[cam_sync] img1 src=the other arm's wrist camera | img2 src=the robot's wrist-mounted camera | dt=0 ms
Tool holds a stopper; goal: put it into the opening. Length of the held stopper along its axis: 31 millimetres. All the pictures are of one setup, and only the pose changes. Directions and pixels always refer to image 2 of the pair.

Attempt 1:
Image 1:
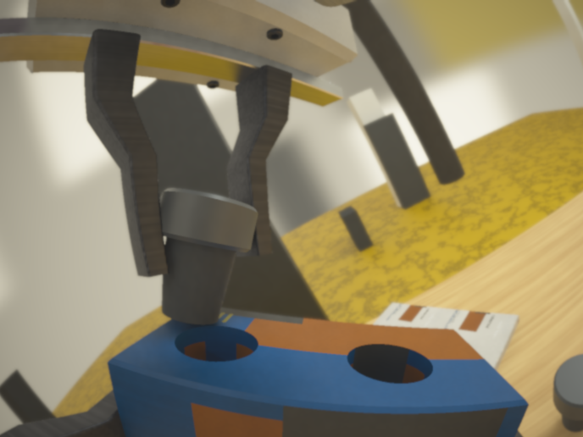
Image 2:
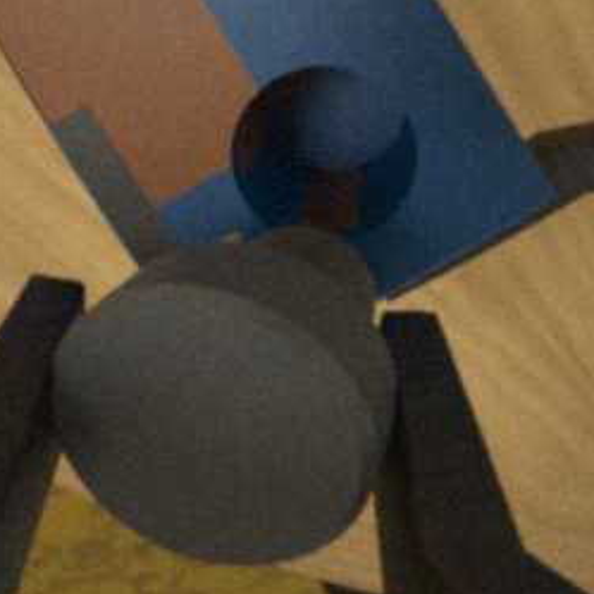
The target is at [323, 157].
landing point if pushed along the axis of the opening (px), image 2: [304, 288]

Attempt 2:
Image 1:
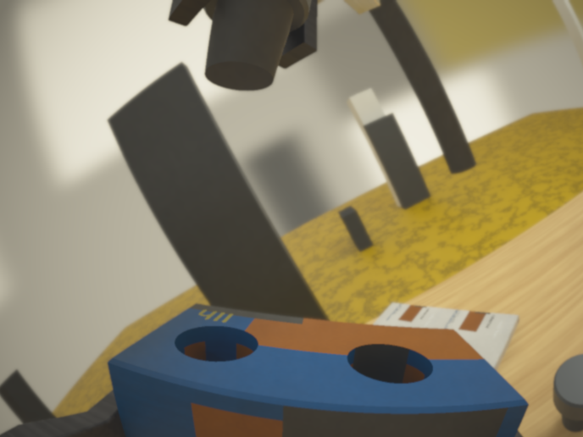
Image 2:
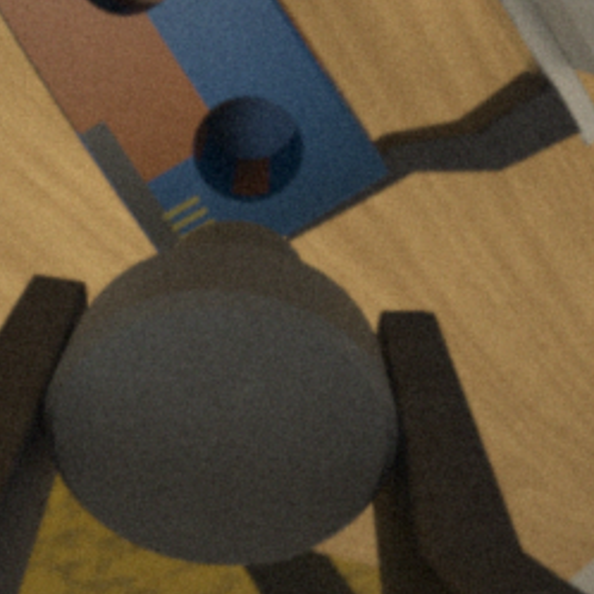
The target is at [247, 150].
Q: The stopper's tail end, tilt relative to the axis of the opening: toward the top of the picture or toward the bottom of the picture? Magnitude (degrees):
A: 0°
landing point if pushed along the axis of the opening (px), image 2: [247, 150]

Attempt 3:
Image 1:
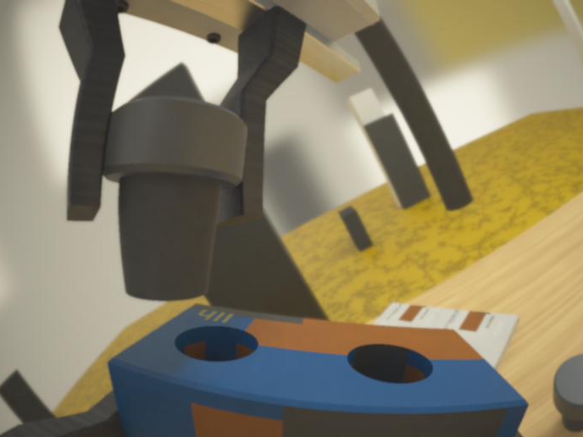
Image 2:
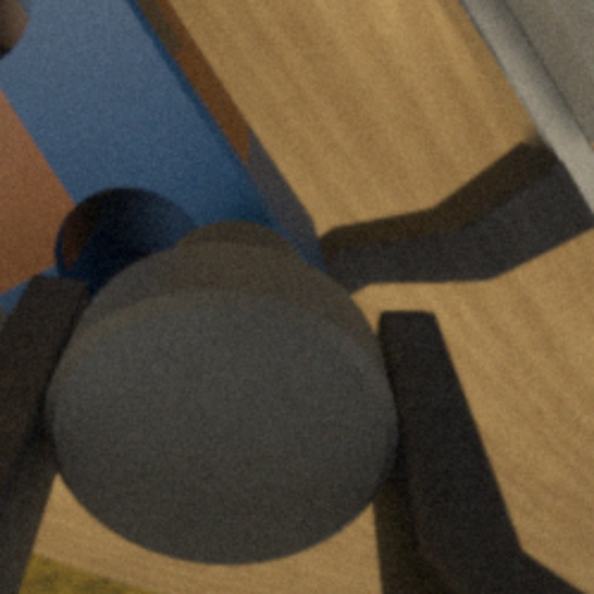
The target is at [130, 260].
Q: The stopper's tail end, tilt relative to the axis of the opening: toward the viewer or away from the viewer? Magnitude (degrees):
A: 2° away
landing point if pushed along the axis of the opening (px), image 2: [237, 244]

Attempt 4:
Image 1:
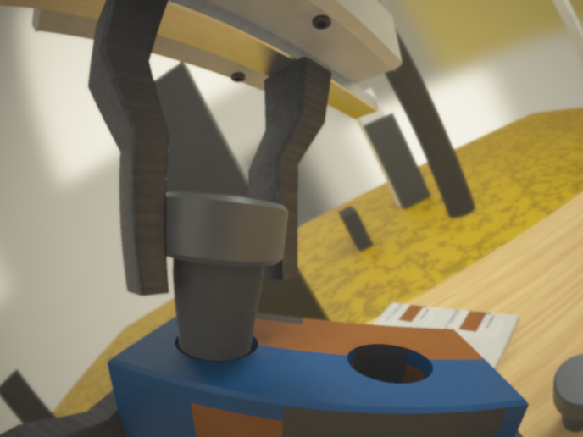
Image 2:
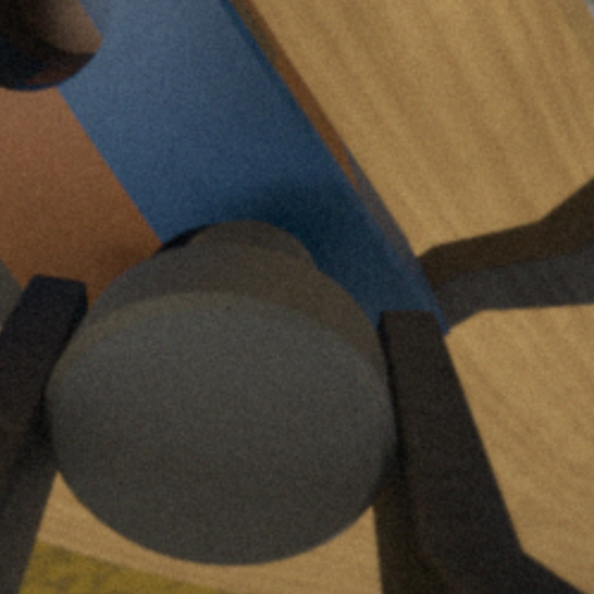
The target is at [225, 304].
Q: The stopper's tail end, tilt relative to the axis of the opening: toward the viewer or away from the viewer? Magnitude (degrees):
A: 0°
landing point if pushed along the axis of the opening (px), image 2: [246, 284]

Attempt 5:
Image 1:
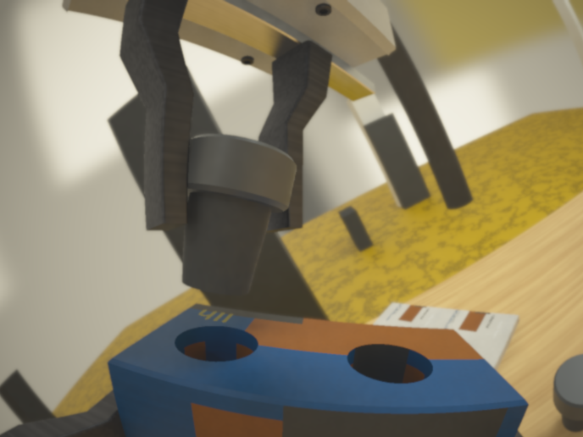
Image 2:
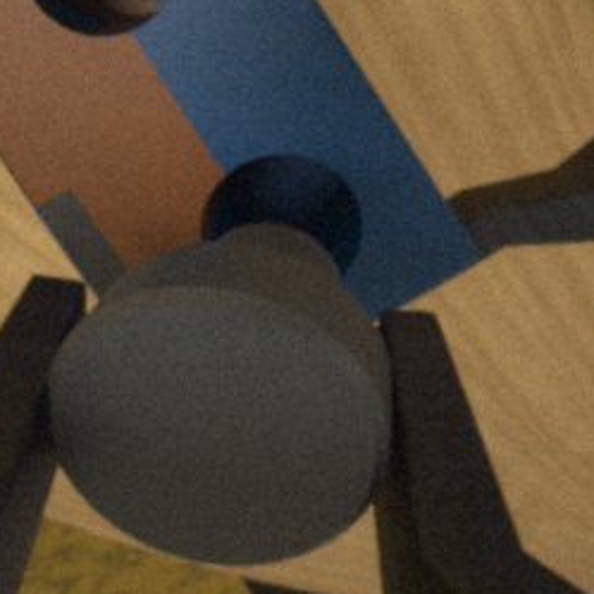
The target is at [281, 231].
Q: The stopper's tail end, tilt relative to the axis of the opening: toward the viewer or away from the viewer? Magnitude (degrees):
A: 1° toward
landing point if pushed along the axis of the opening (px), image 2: [268, 250]

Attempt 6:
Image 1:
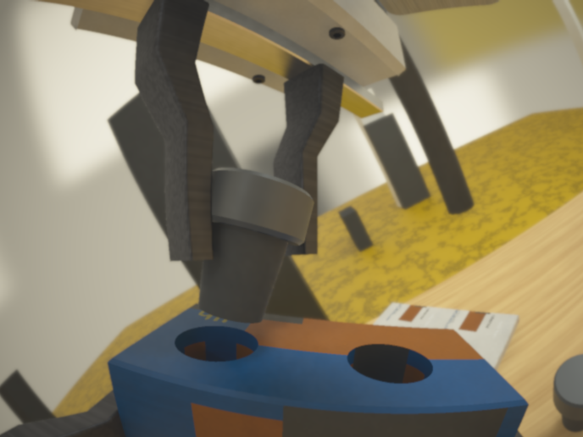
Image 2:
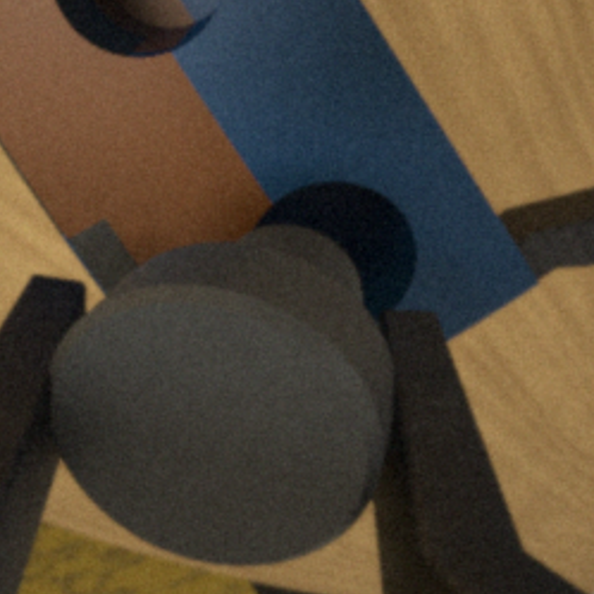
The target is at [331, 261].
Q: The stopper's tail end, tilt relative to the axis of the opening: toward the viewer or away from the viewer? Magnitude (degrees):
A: 3° toward
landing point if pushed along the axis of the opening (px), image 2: [286, 272]
